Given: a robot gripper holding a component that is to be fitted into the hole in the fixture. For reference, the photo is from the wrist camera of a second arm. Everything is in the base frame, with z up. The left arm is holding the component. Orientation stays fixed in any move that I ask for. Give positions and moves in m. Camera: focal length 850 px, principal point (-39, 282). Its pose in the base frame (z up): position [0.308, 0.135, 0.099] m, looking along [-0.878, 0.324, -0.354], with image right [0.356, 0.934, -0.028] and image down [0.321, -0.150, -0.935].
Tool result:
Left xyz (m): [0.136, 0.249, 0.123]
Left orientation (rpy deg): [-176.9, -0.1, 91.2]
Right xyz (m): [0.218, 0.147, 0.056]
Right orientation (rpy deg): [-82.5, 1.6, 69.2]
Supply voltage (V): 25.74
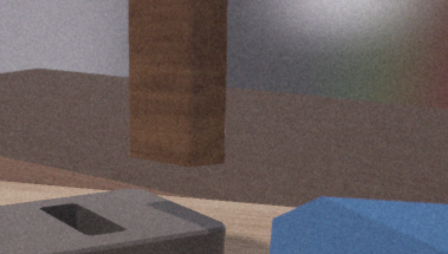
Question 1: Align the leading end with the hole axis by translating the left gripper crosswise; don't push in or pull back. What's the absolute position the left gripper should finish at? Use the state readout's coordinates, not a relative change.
[0.131, 0.228, 0.123]

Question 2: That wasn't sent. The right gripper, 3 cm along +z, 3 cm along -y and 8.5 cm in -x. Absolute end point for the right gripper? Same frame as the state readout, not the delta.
[0.133, 0.117, 0.086]
